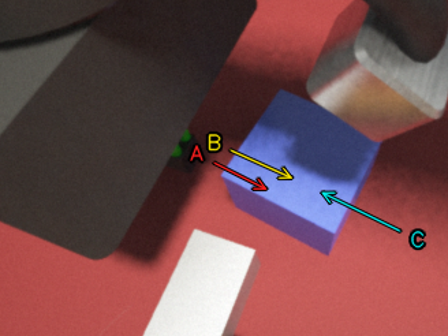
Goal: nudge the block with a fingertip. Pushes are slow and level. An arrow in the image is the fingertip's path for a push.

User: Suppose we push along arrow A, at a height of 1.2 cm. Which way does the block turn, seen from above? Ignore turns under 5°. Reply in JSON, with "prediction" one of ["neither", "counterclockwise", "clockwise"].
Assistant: {"prediction": "counterclockwise"}
